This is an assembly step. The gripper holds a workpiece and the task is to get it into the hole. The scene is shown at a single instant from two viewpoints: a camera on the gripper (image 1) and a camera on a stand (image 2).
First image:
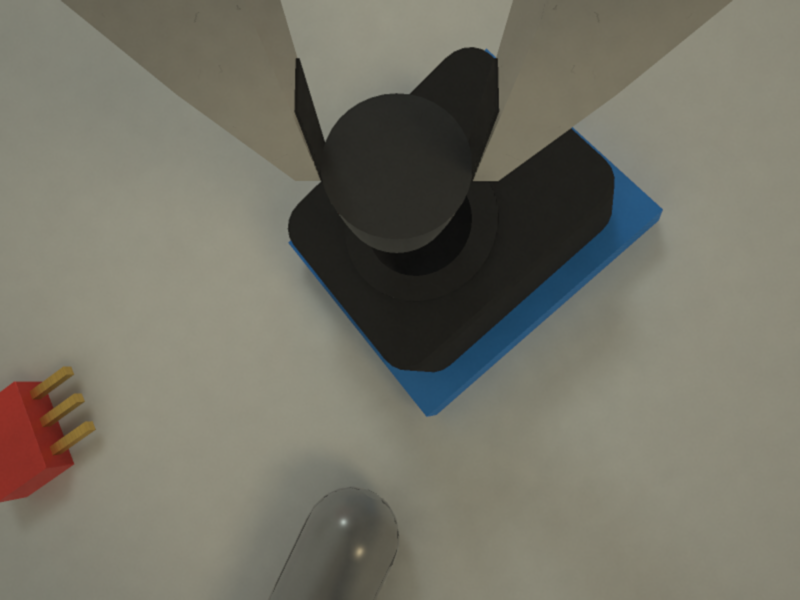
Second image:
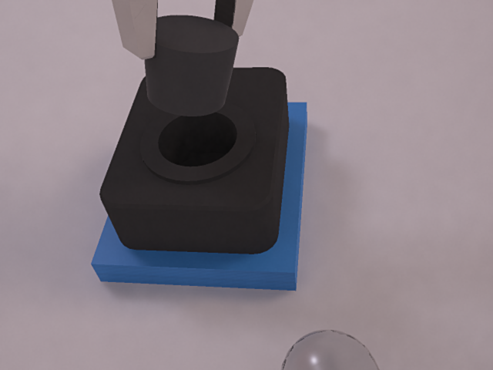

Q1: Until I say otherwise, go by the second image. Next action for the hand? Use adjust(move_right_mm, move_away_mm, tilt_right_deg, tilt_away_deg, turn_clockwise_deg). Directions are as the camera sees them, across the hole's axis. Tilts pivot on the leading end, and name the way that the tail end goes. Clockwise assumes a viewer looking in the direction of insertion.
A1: adjust(0.4, -0.8, -16, -9, 0)
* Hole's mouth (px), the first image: (418, 222)
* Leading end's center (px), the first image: (396, 198)
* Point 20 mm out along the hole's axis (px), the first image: (394, 200)
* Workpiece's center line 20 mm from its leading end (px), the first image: (396, 169)
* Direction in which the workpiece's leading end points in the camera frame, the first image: [0.00, 0.13, 0.99]
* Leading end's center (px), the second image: (186, 96)
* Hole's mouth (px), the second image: (197, 137)
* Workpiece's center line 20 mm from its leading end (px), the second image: (190, 40)
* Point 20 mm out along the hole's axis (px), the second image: (187, 94)
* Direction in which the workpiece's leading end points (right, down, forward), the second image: [-0.13, 0.80, 0.59]
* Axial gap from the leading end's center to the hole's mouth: 1.84 cm
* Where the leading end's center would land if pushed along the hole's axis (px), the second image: (196, 136)
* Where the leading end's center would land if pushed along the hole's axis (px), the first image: (418, 218)

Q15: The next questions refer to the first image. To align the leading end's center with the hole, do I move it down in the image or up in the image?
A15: Down

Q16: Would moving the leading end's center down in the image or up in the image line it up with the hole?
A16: Down

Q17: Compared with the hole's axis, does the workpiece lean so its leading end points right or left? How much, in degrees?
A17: Left, 18°

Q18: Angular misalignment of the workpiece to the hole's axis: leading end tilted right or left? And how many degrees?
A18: Left, 18°
